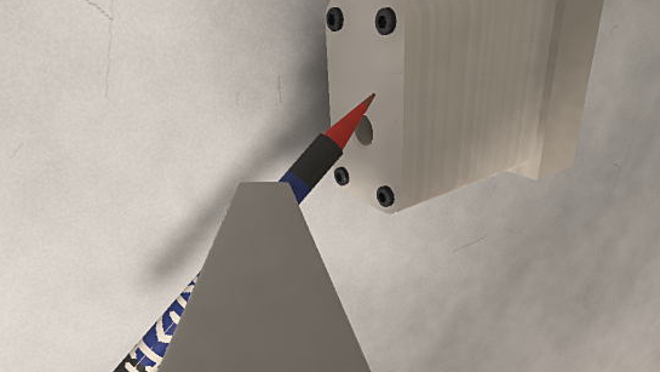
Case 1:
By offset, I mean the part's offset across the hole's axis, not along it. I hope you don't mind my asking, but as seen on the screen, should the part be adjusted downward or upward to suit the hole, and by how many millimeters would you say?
Downward, 8.0 mm
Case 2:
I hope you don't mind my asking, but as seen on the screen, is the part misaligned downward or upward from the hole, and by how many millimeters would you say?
Upward, 8.0 mm
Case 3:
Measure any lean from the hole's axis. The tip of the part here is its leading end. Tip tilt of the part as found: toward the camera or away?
As found, the tip is tilted 11° toward the camera.
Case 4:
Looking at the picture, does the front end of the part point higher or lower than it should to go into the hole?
higher
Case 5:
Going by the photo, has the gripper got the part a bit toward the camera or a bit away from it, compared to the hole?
A bit toward the camera, 12.9 mm.
